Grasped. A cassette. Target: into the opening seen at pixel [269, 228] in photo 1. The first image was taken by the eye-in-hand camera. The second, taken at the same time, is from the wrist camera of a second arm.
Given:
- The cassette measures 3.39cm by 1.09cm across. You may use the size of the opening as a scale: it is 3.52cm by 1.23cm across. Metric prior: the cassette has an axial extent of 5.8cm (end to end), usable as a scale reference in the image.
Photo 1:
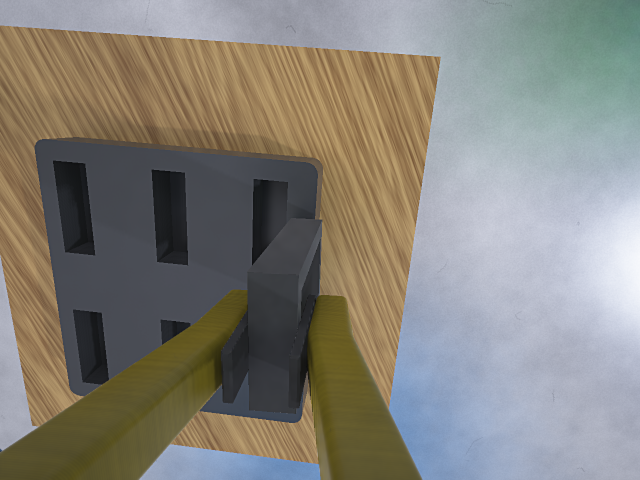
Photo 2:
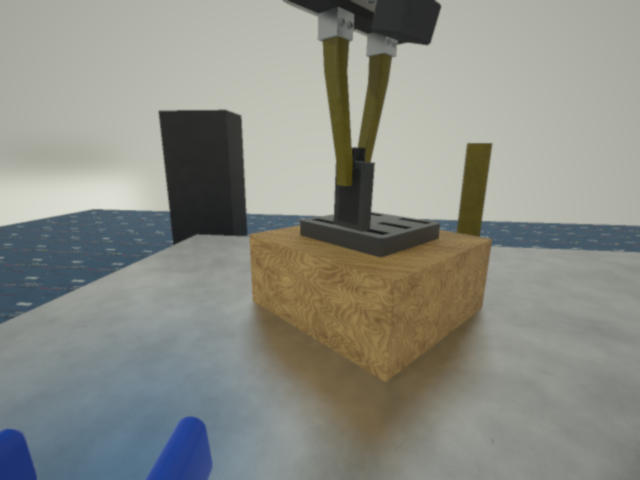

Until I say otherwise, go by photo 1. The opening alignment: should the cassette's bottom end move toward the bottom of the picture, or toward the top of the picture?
up
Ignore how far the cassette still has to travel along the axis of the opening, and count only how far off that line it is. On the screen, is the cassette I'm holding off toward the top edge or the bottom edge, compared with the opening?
bottom
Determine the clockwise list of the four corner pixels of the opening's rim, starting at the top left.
[253, 178], [288, 182], [283, 275], [251, 272]
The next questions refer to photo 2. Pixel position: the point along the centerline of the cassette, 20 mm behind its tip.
[352, 205]
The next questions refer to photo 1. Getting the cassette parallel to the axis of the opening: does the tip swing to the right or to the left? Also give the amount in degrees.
1.3° right
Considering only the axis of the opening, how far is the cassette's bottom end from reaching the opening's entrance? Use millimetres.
3.8 mm
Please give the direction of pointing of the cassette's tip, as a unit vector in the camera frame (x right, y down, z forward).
[0.06, -0.26, 0.96]
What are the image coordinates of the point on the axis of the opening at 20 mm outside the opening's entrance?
[254, 245]
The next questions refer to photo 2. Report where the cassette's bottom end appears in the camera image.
[351, 226]
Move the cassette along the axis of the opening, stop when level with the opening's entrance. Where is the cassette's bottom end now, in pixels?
[351, 231]
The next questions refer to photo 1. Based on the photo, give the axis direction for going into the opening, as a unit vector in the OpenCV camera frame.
[0.09, -0.30, 0.95]
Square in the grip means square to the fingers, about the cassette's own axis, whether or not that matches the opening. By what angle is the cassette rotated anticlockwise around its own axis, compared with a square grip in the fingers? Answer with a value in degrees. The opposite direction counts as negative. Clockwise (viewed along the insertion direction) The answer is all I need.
0.0
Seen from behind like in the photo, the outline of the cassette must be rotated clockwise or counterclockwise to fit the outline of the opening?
clockwise
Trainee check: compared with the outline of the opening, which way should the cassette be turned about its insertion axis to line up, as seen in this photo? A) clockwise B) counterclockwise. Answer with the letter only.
A
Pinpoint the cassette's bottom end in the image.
[305, 264]
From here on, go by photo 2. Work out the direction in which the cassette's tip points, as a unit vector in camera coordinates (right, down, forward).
[-0.02, 0.96, 0.29]
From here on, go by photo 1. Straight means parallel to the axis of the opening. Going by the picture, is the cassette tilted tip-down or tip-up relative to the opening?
tip-down
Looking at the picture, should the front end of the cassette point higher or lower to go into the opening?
higher
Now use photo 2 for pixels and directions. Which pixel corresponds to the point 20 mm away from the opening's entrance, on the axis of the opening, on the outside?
[371, 209]
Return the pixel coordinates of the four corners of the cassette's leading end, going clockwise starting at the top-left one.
[333, 224], [341, 222], [370, 229], [362, 231]
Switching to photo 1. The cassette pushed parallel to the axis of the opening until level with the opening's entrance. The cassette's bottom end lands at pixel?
[307, 261]
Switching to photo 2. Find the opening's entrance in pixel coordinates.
[370, 230]
